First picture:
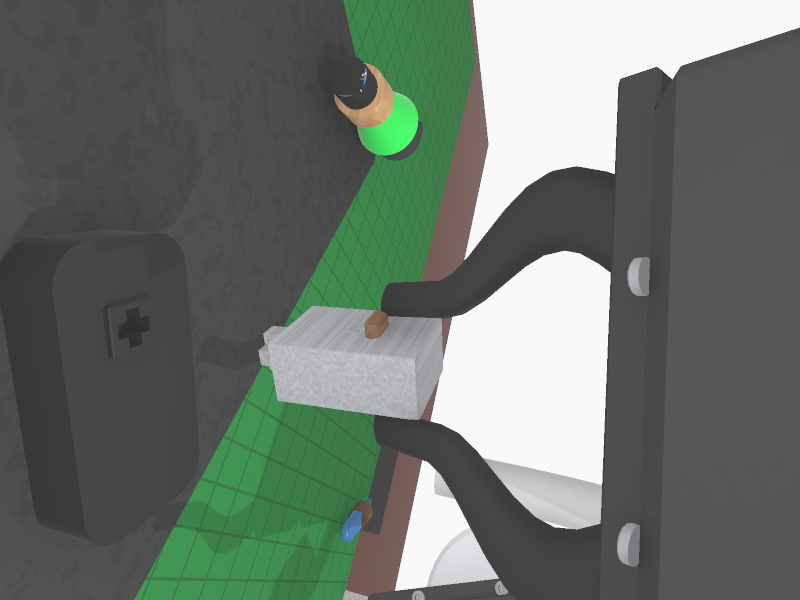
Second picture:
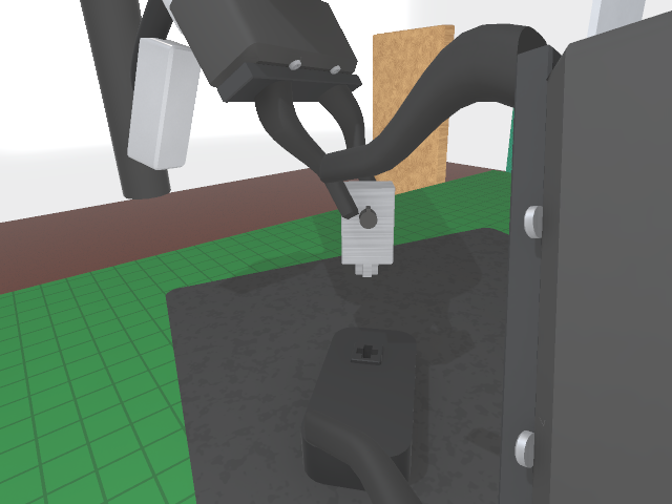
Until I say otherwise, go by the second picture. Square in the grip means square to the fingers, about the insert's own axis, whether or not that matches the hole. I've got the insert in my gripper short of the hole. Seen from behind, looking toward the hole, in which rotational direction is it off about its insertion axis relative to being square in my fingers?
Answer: Counter-clockwise

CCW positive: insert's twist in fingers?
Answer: +26.3°

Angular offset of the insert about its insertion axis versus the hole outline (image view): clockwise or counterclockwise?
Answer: counterclockwise

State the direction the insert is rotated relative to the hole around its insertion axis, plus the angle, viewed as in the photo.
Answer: counterclockwise, 10.2°

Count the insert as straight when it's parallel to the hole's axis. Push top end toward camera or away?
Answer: toward

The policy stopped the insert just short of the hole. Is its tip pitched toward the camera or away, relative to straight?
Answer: Its tip is pitched toward the camera.

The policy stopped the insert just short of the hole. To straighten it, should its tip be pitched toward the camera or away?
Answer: Its tip should be pitched away from the camera.
